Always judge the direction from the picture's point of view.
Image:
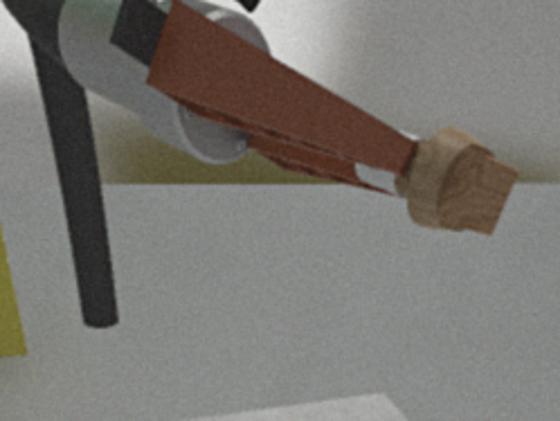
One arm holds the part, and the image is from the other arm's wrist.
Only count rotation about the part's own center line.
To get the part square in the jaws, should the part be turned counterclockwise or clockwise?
Clockwise

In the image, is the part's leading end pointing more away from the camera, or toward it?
Toward

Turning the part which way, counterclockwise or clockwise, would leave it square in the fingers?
Clockwise
